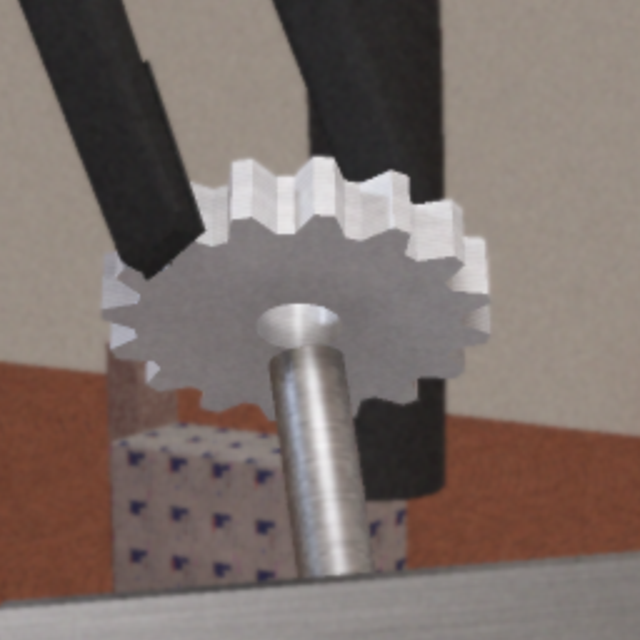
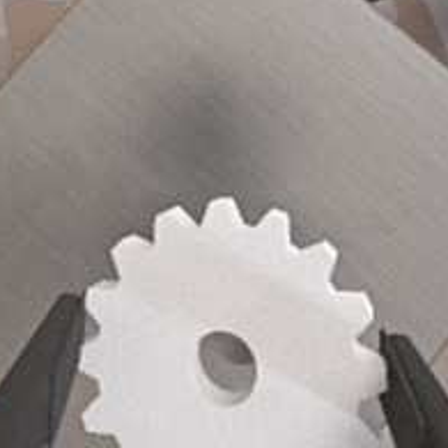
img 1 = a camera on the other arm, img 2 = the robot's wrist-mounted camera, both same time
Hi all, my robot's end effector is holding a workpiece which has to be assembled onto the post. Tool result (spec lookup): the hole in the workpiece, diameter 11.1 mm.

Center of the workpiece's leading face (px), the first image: [299, 326]
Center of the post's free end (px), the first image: [306, 361]
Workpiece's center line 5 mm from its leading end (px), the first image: [298, 294]
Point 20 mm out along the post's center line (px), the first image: [286, 221]
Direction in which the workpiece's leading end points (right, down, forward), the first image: [0.06, 0.87, -0.49]
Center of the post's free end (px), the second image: [241, 335]
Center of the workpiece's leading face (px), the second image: [230, 355]
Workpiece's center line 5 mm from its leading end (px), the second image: [226, 363]
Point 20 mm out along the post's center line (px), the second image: [246, 368]
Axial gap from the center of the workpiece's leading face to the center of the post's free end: 6 mm
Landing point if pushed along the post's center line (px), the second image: [229, 345]
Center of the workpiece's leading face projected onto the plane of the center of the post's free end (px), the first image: [305, 369]

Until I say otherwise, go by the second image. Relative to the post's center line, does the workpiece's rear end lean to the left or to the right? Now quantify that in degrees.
Left, 10°

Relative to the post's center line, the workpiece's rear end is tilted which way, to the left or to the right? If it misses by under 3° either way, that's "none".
Left

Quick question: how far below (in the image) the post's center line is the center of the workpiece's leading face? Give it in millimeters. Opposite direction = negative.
2

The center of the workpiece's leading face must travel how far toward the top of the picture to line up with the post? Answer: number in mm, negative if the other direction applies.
2

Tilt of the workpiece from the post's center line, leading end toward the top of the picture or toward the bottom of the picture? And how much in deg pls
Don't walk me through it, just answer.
Down, 1°

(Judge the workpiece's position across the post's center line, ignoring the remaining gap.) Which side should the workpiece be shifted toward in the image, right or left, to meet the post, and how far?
Right, 2 mm

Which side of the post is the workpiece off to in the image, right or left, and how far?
Left, 2 mm

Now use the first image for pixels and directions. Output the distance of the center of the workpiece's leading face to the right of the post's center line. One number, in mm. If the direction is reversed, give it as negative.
0

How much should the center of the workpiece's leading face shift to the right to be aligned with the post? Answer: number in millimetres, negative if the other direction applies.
0
